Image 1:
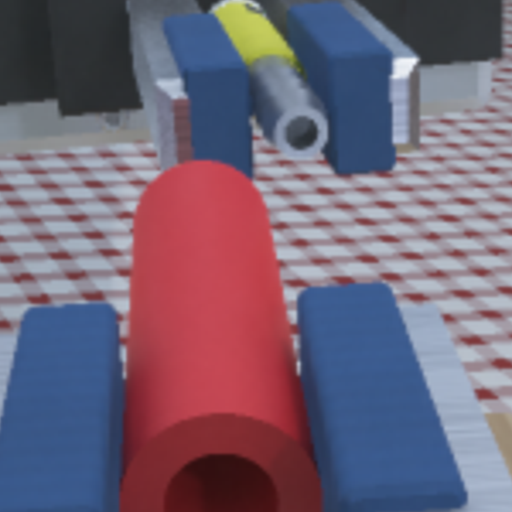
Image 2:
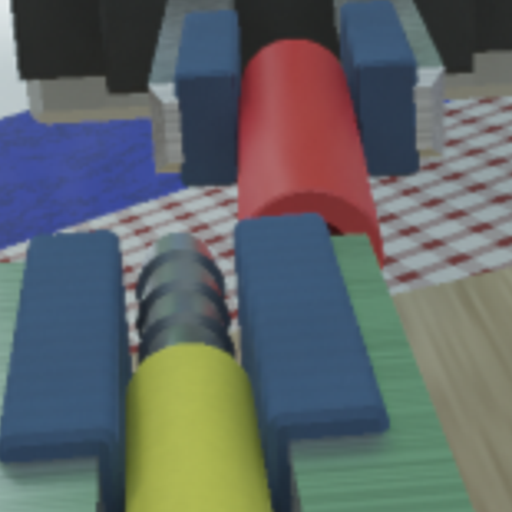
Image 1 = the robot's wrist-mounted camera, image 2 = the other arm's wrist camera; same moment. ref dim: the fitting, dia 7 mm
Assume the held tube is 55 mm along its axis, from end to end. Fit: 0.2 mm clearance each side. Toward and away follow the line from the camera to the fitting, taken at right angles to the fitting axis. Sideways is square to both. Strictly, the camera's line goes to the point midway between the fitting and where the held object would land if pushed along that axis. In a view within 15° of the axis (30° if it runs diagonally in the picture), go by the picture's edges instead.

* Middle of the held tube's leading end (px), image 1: (201, 225)
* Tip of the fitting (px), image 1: (301, 133)
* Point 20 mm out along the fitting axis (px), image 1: (335, 186)
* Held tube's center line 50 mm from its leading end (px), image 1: (218, 470)
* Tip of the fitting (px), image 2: (178, 263)
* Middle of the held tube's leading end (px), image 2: (310, 258)
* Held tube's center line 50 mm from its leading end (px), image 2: (294, 102)
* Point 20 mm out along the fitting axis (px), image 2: (171, 178)
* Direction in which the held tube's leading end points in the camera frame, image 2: [-0.05, 0.36, -0.93]
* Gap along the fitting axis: 11.0 mm
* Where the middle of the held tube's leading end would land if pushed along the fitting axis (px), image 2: (325, 311)
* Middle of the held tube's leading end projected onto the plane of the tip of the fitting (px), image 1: (191, 193)
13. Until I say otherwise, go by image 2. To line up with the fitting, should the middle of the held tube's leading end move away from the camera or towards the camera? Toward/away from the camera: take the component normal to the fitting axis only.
Towards
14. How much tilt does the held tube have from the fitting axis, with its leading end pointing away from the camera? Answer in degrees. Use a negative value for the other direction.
-1.9
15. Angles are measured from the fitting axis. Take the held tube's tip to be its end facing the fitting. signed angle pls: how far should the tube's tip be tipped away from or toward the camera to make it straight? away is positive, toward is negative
+1.9°
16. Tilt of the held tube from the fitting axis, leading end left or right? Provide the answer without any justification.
Left
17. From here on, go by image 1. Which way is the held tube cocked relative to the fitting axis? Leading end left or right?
Right
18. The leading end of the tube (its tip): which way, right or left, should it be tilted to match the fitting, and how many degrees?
Left, 4.4°
